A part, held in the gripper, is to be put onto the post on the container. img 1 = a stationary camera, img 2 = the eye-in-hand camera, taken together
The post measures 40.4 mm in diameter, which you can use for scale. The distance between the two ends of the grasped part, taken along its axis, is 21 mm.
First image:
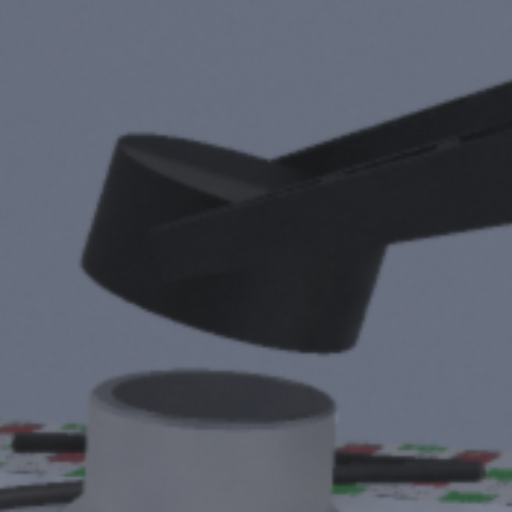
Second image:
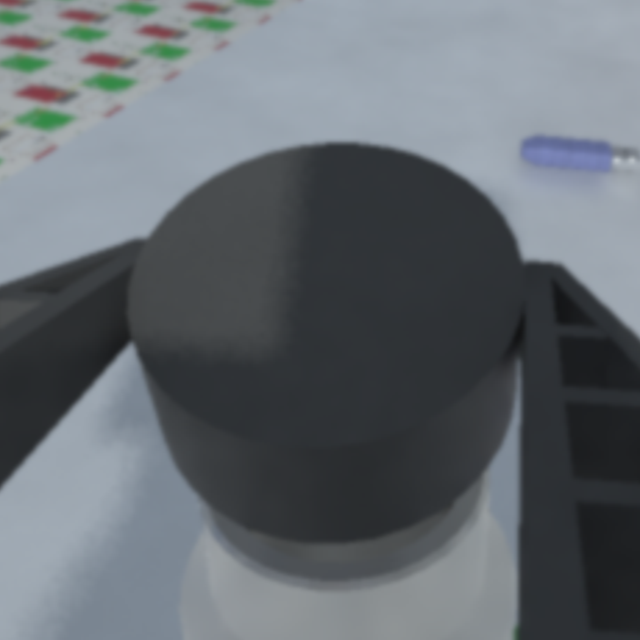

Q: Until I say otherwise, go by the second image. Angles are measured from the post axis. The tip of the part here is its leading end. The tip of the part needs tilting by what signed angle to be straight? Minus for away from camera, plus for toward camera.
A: +13°
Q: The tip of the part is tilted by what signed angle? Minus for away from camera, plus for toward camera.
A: -13°
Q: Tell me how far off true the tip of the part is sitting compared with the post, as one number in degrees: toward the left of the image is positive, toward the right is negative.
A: -2°
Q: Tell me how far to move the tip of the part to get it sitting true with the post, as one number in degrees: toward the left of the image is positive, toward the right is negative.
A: 2°
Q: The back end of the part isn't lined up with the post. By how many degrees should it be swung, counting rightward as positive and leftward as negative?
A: +2°
